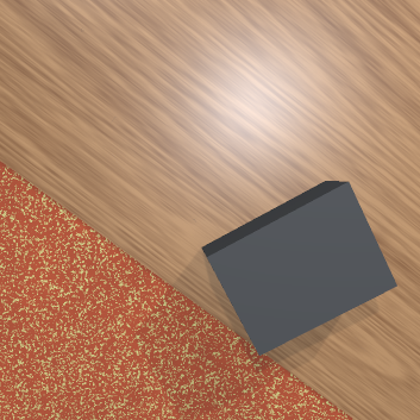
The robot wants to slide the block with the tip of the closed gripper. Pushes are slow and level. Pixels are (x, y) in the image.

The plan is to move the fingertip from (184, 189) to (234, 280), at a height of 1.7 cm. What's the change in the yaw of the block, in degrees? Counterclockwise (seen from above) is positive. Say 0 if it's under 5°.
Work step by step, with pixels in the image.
In the image, it goes mostly down.
The center of mass is at (293, 265).
The push's line passes left of the center of mass.
Pushing down, left of the center of mass, turns it counterclockwise.
Answer: 28
